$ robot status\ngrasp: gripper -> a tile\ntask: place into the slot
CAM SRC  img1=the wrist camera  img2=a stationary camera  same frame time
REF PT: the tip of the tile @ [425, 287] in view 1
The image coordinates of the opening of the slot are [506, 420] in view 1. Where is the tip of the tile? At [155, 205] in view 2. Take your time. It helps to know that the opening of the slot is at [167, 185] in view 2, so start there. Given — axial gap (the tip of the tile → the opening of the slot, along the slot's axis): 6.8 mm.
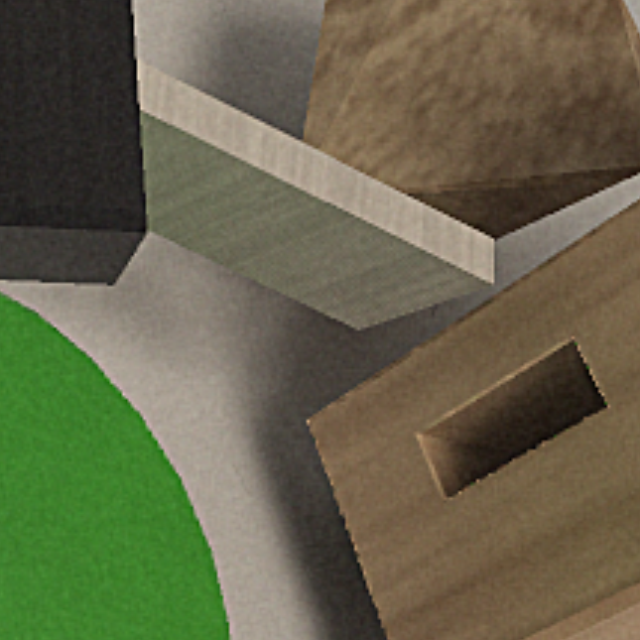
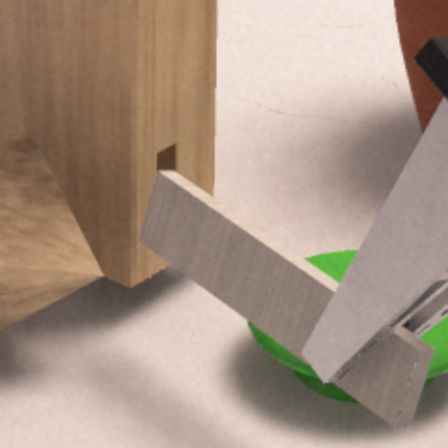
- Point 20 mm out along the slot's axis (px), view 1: [360, 391]
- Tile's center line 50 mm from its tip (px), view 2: [288, 299]
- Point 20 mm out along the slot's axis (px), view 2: [233, 212]
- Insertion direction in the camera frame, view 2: [-0.82, -0.30, 0.49]
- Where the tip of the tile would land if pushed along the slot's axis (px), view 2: [133, 196]
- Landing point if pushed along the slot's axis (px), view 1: [471, 298]
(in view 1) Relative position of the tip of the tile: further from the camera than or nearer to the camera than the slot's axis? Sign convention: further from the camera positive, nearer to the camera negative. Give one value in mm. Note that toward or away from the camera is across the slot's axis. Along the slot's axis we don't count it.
6
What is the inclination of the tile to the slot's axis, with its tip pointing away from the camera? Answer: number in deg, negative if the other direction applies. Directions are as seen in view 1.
-10
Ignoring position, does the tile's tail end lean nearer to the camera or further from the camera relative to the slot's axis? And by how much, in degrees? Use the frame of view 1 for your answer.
Further, 10 deg
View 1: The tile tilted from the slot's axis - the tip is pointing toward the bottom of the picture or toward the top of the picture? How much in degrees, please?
Down, 11 deg
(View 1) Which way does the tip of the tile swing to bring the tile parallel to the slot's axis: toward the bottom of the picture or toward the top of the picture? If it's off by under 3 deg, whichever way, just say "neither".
Up
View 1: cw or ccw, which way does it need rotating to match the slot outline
ccw
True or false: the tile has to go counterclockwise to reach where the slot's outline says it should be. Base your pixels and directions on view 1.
True.
